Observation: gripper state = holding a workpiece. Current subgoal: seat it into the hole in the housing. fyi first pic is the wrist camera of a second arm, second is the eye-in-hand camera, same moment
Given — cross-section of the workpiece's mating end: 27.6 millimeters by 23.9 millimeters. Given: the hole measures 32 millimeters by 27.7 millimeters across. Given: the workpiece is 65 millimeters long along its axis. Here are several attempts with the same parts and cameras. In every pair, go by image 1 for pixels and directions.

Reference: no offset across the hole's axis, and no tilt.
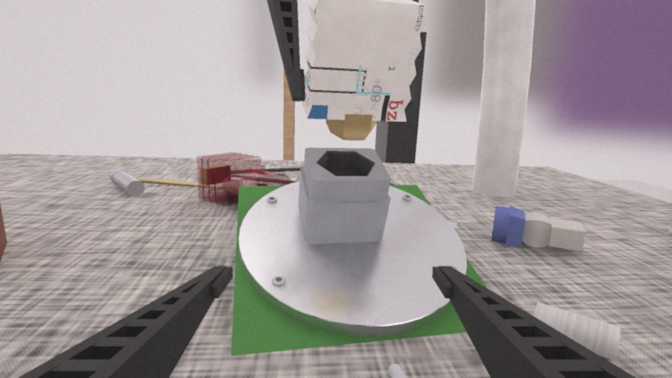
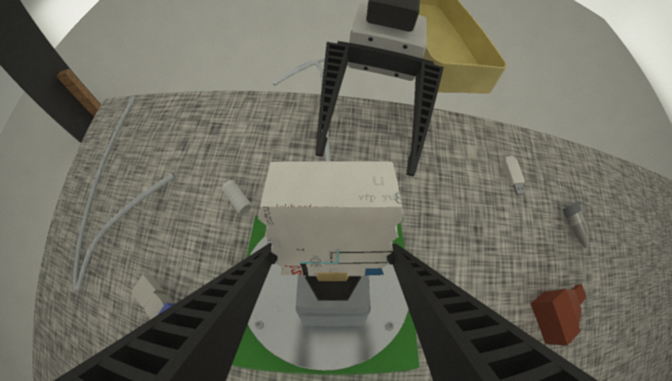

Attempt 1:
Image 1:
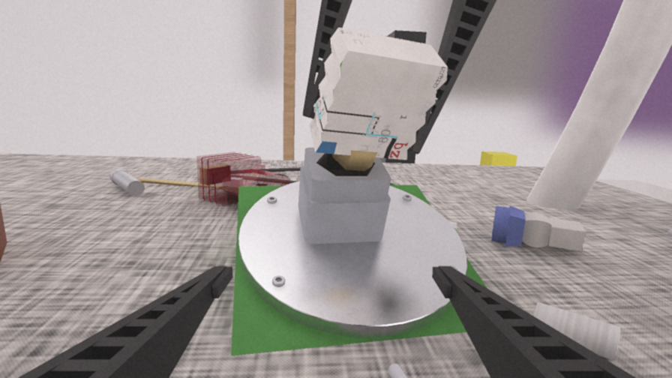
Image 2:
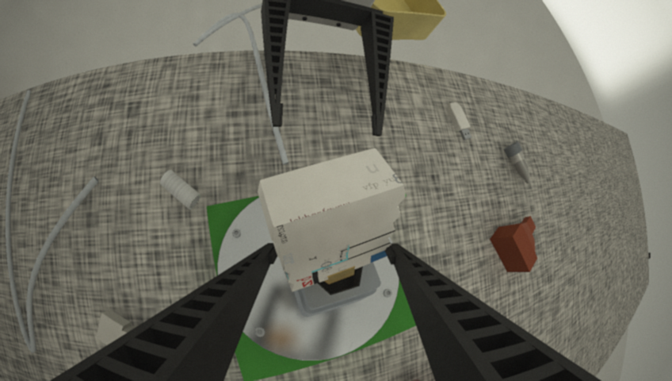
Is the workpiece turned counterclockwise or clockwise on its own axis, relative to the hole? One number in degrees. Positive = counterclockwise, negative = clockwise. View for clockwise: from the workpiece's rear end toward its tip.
2

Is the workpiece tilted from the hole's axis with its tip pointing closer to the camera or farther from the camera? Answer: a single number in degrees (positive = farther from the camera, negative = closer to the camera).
11
